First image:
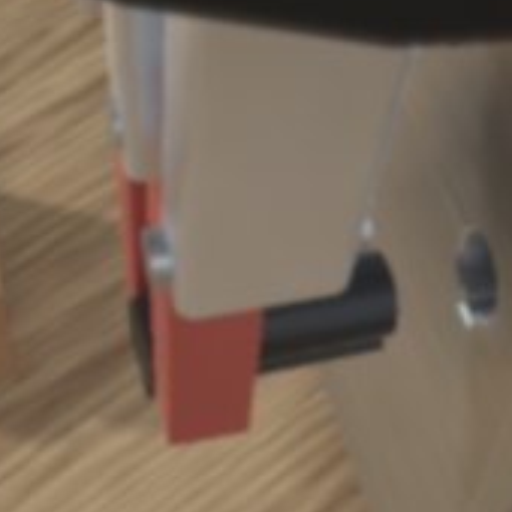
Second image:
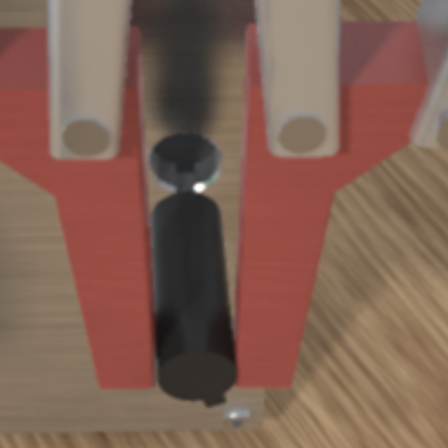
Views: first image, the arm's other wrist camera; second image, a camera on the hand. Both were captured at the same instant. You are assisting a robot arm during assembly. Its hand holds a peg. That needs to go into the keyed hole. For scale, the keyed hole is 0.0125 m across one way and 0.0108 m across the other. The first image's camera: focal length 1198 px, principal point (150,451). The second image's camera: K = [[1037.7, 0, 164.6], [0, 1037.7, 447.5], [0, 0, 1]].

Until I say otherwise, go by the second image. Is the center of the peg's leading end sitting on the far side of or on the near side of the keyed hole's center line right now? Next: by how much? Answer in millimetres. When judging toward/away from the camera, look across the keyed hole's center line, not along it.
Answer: 0 mm
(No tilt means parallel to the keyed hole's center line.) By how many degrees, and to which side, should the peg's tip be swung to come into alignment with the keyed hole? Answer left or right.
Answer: 2 degrees, right
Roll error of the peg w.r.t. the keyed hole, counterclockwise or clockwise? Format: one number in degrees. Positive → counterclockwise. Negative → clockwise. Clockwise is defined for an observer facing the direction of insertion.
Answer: 22
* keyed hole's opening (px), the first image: (476,275)
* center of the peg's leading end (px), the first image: (380,293)
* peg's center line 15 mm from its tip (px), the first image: (260,317)
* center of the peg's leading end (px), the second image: (185,218)
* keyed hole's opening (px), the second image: (184,163)
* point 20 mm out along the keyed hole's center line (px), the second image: (186,259)
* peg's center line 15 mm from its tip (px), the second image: (191,294)
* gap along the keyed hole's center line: 12 mm
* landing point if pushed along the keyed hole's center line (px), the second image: (184,163)
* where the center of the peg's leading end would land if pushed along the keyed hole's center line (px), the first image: (476,275)
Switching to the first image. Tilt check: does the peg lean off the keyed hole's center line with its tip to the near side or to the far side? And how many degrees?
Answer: 2° to the far side
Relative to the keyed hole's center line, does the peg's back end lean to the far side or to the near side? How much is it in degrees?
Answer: 2° to the near side
